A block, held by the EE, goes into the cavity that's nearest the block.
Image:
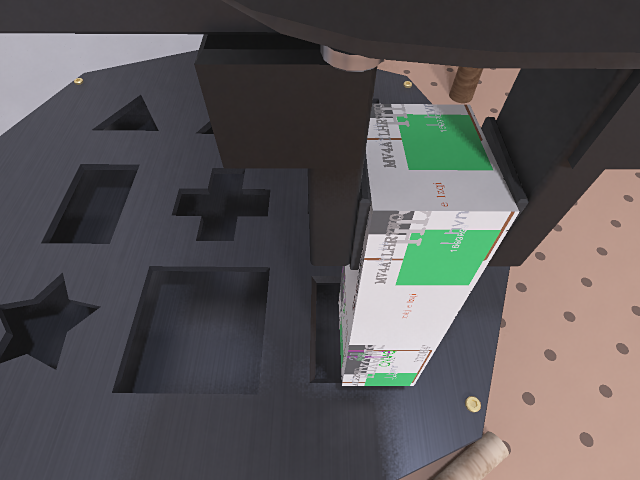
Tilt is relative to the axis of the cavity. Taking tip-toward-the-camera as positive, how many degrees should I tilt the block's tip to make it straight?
-5 degrees
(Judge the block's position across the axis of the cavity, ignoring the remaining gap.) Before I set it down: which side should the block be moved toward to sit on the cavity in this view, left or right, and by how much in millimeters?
Left, 7.3 millimeters
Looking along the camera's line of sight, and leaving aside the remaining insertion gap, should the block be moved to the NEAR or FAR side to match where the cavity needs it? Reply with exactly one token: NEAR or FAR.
FAR
